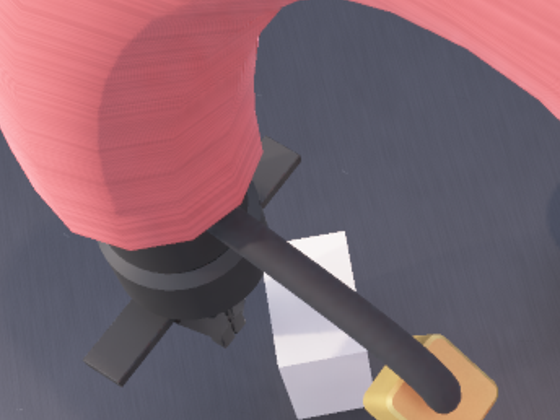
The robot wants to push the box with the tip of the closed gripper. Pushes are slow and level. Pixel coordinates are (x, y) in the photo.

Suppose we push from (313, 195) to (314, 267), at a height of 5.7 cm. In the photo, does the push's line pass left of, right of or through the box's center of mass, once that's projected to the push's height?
Through it

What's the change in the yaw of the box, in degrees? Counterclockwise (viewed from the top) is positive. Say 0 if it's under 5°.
0
